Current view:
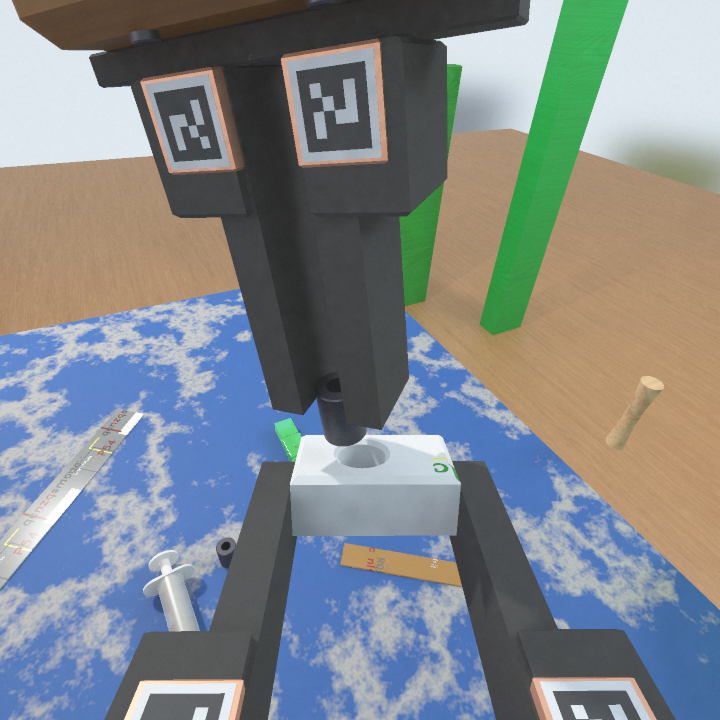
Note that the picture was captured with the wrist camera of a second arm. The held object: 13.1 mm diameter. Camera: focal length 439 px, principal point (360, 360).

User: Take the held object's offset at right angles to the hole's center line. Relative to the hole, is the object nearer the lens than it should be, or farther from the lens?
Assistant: Farther
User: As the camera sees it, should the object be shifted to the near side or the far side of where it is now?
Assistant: the near side
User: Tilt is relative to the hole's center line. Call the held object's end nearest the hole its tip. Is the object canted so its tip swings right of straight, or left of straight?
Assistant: Right
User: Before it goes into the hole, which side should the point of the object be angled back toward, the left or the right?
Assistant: It should be angled back toward the left.
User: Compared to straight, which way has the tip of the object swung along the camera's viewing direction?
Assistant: Away from the camera
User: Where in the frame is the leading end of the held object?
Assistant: (345, 430)
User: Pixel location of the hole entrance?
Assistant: (361, 452)
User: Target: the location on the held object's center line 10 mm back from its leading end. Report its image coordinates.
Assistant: (341, 405)
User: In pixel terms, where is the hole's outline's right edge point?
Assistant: (385, 452)
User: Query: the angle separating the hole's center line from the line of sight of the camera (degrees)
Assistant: 60 degrees
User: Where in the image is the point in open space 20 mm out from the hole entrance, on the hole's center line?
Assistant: (362, 391)
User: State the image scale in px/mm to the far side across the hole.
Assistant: 1.7
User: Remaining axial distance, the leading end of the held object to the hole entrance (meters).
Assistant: 0.0069 m
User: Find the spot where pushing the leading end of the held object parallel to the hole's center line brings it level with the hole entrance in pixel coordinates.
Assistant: (345, 450)
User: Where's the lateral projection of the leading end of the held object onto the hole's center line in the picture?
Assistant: (362, 432)
